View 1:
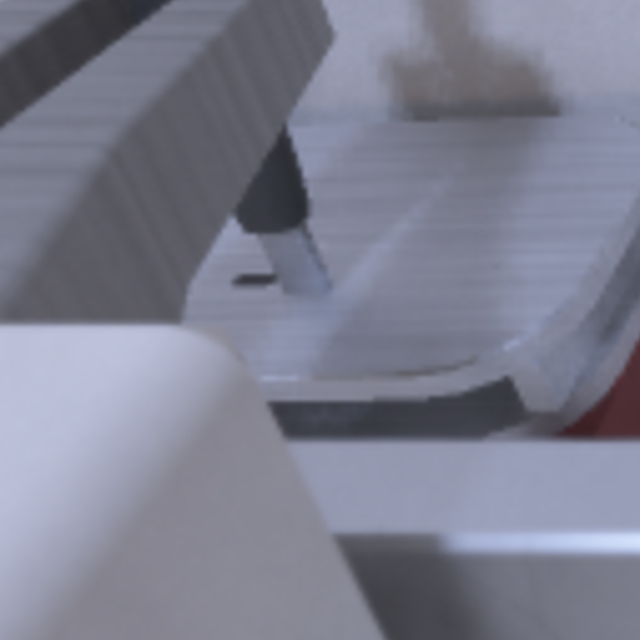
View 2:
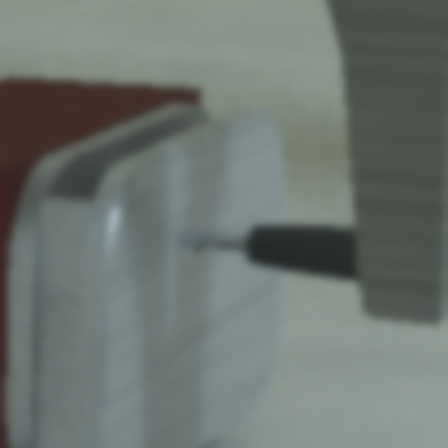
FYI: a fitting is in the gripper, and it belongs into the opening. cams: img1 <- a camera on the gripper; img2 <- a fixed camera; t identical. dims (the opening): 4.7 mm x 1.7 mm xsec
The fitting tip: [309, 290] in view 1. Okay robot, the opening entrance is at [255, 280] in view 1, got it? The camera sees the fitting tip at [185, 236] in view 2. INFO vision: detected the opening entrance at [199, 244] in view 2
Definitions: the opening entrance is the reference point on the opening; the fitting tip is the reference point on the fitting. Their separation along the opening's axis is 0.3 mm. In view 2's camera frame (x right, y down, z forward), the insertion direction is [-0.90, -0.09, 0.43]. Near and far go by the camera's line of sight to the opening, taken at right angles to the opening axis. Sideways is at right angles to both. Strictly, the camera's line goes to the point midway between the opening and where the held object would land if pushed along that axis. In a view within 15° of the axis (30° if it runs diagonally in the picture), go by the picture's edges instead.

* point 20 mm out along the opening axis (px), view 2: [366, 258]
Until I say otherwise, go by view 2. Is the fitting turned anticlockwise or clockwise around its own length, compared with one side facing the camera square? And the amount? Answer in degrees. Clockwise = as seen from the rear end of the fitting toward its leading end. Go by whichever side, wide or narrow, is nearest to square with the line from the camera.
Unclear from this view: probably between 3° clockwise and 49° anticlockwise. I'd look again from closer, or from another side.
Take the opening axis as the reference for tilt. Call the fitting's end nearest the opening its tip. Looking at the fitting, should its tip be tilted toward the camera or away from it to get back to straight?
toward
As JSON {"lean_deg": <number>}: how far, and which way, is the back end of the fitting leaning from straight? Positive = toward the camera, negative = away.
{"lean_deg": 4}
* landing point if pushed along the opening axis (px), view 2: [182, 236]
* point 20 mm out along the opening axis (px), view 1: [154, 106]
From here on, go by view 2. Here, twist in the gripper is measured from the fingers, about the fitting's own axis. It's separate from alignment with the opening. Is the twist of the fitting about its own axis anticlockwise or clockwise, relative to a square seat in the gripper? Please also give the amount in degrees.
Hard to tell from this view: probably between 20° clockwise and 11° anticlockwise. A closer look or another angle would help.
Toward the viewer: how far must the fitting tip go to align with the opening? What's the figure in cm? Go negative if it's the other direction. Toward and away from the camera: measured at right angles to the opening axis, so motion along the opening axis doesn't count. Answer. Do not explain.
-0.7
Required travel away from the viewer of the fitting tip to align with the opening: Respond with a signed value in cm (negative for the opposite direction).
+0.7
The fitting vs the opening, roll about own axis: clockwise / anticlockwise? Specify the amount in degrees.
Can't tell exactly from this view: probably between 3° clockwise and 28° anticlockwise. I'd look again from closer, or from another side.
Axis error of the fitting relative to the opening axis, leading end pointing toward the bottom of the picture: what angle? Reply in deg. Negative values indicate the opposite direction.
-1
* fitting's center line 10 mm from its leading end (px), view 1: [271, 205]
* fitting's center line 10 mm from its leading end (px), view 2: [266, 245]
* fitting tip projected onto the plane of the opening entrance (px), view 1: [310, 293]
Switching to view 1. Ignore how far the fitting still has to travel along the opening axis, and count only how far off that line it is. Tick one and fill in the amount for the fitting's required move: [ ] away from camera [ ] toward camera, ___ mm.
Away from camera, 6 mm
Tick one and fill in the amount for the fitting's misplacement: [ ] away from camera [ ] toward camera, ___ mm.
Toward camera, 6 mm
